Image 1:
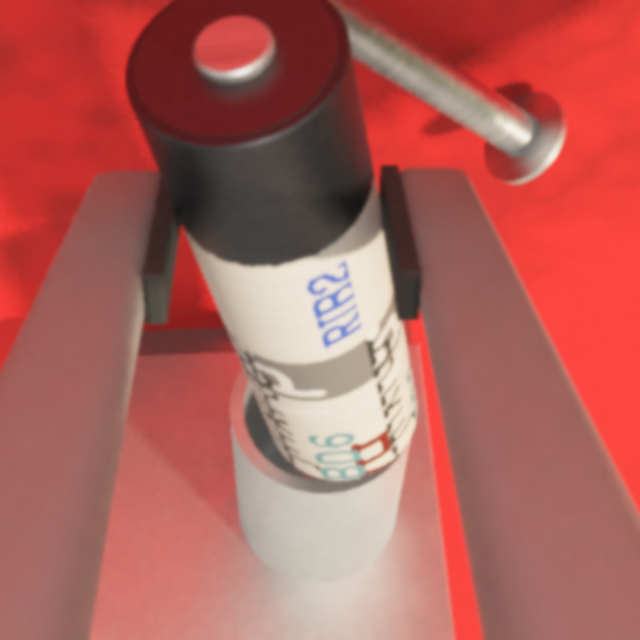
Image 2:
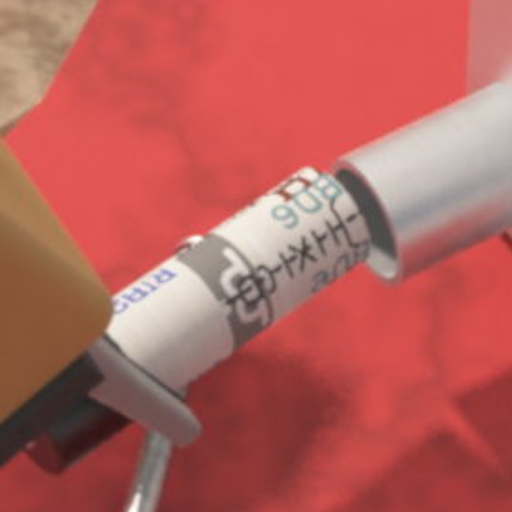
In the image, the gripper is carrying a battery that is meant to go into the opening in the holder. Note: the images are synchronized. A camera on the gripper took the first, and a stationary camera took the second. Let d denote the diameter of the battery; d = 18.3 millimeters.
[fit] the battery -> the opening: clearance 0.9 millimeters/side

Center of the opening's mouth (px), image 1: (322, 406)
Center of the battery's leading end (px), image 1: (343, 411)
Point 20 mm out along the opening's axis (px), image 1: (325, 327)
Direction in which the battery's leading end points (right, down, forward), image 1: [0.16, 0.55, 0.82]
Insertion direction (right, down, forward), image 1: [0.00, 0.57, 0.82]
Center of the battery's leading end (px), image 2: (335, 213)
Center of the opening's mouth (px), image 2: (365, 222)
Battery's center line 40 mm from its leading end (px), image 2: (149, 341)
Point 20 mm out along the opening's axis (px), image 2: (263, 273)
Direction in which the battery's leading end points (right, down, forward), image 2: [0.74, -0.48, 0.48]
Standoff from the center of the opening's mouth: 4.4 mm
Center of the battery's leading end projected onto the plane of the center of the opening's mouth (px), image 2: (358, 202)
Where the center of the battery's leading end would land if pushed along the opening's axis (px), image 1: (341, 427)
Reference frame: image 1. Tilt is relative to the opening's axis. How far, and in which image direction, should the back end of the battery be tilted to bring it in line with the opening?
10° to the right
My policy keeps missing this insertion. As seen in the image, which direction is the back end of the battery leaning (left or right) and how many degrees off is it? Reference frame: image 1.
Left, 10 degrees
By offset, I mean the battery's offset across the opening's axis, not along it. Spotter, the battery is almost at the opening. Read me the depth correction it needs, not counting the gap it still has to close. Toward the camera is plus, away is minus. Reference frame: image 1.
-2.7 mm
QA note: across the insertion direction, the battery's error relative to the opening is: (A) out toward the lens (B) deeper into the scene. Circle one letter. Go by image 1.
A
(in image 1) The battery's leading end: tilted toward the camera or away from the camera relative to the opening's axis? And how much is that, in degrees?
Away, 1°
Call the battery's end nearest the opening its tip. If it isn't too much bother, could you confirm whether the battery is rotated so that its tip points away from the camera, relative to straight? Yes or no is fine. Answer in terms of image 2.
Yes
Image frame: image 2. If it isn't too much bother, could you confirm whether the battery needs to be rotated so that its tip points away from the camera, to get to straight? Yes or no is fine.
No
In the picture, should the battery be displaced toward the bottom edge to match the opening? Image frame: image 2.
Yes
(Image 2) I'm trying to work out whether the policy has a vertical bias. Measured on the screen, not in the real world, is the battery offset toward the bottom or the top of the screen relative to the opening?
Top
